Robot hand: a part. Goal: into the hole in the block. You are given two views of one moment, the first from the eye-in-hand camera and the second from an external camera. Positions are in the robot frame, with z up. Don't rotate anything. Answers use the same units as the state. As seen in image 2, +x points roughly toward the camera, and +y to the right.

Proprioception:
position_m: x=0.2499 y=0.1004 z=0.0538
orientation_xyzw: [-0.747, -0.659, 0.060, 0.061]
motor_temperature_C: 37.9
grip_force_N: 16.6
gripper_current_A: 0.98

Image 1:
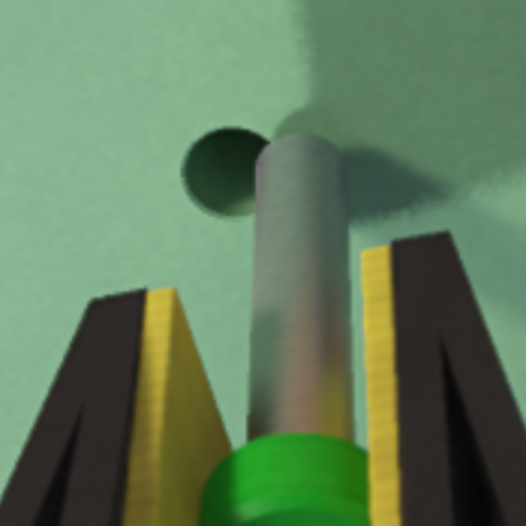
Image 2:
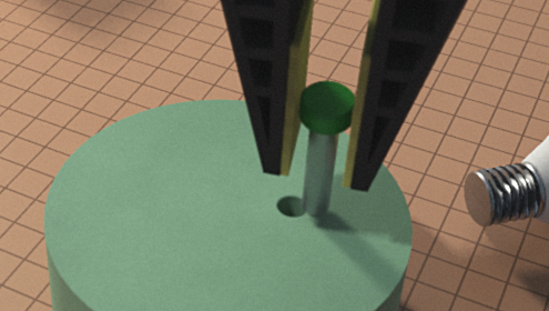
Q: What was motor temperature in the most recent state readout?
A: 37.9 C
